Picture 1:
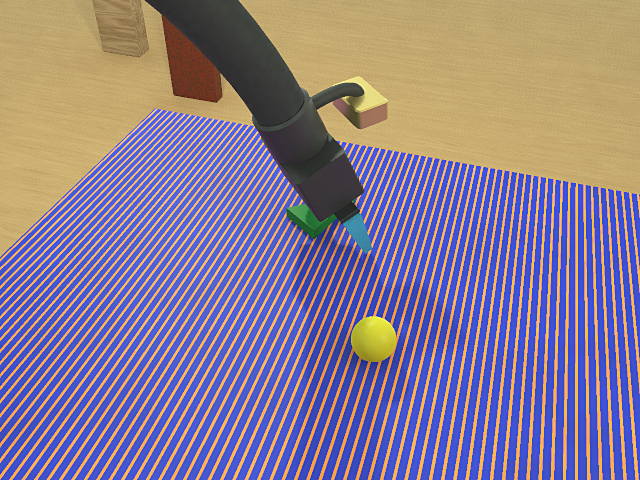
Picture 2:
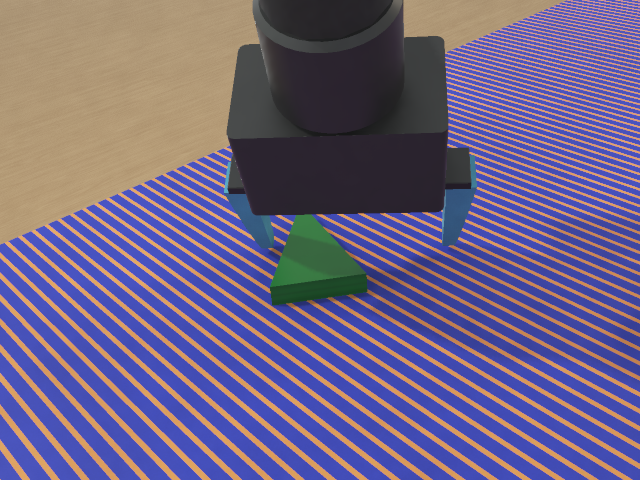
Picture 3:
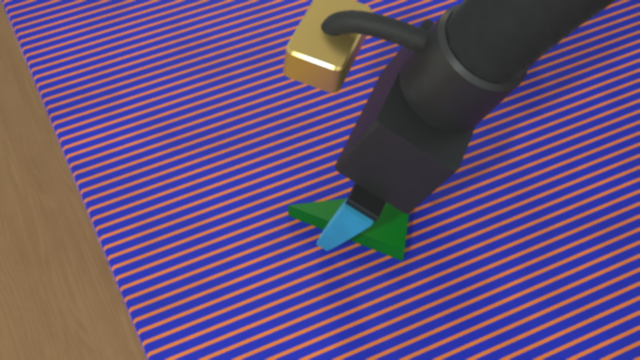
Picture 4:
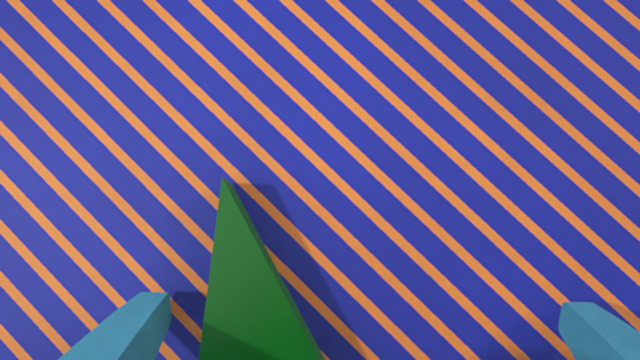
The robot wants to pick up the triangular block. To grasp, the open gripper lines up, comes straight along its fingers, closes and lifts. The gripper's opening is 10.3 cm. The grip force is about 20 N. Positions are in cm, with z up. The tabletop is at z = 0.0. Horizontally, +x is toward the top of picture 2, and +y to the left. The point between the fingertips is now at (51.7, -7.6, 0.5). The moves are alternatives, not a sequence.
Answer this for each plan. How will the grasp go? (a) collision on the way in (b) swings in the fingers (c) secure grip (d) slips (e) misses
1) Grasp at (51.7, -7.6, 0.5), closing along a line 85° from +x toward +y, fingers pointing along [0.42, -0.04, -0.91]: c
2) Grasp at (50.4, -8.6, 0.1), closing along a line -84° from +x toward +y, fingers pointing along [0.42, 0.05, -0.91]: a
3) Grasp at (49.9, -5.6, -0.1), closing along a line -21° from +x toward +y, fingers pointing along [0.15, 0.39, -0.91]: a
